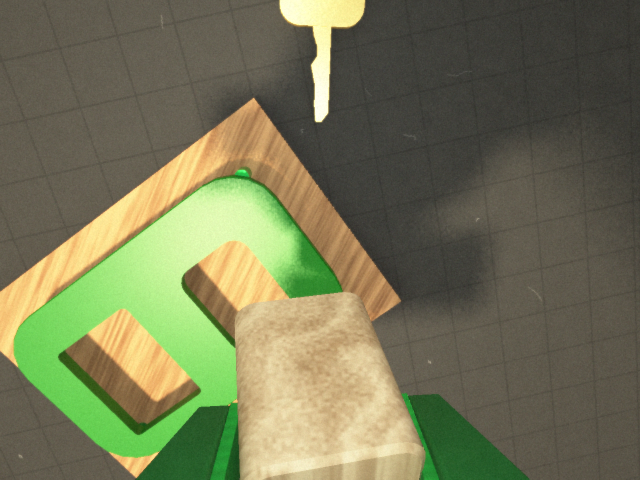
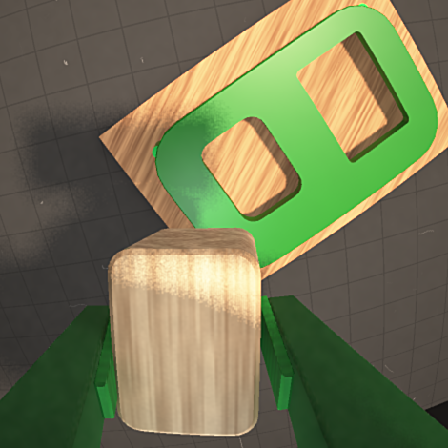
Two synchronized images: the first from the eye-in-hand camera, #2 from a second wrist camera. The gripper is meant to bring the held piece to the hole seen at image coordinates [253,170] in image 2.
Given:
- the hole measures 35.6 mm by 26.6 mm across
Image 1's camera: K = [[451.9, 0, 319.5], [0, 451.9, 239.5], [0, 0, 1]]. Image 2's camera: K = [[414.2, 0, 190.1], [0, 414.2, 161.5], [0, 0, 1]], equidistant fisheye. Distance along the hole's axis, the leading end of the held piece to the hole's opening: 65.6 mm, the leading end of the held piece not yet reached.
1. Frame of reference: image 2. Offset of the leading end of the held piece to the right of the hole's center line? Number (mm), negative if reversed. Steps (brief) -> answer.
Leading end at (203, 298), hole at (253, 170)
Gap along the axis ≈ 65.6 mm
Pushed straight in, it lands at (200, 205)
Its miss has a component of 59.6 px to the left
Scale that way ≈ 2.71 px/mm
Offset = 59.6 / 2.71 = 22.0 mm
Final answer: -22.0
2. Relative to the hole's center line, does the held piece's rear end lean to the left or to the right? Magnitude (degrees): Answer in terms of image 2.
2° left
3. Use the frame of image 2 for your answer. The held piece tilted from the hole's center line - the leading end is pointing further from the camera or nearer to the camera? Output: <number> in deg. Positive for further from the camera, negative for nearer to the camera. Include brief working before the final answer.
Leading end at (203, 298)
30 mm back along its center line: (184, 347)
If it were straight, that would be at (206, 390)
The difference has a component of 40.9 px nearer to the camera
At about 4.63 px/mm, that's 40.9 / 4.63 = 8.8 mm
Its rear end leans asin(8.8 / 30) = 17° that way, so its leading end points further from the camera
Final answer: 17
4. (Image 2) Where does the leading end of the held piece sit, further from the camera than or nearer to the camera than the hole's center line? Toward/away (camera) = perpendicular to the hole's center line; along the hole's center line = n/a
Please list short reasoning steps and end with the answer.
Image 2: leading end at (203, 298), hole at (253, 170)
Image 1: leading end at (301, 360), hole at (239, 297)
Let g be the gap along the axis, d the offset away from image 2's camera, and s the offset to the right in image 2
s ≈ -22.0 mm
In image 2 it looks 20.0 mm out along the axis: 0.28 g + 0.93 d + 0.25 s = 20.0
In image 1 it looks 8.9 mm out along the axis: 0.39 g - 0.79 d + 0.48 s = 8.9
Solving: g = 65.5 mm, d = 7.7 mm
Final answer: Further
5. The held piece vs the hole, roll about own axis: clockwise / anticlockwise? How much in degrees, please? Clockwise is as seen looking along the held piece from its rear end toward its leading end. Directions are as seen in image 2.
33° clockwise
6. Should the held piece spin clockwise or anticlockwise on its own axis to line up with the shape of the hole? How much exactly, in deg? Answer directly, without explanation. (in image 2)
33° anticlockwise
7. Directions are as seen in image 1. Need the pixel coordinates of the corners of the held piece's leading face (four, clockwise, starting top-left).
(237, 305), (358, 291), (353, 403), (252, 419)
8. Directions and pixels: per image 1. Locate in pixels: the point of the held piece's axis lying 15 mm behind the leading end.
(314, 426)
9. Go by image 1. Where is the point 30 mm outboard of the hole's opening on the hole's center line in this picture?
(228, 338)
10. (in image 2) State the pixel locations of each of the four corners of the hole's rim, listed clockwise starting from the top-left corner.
(195, 152), (255, 110), (307, 187), (249, 227)
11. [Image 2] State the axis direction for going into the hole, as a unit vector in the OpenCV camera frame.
[0.01, -0.22, 0.98]
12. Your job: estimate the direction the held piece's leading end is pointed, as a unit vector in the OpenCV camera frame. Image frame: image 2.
[0.13, 0.06, 0.99]
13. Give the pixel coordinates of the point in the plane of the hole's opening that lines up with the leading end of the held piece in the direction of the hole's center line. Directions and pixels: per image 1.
(295, 258)
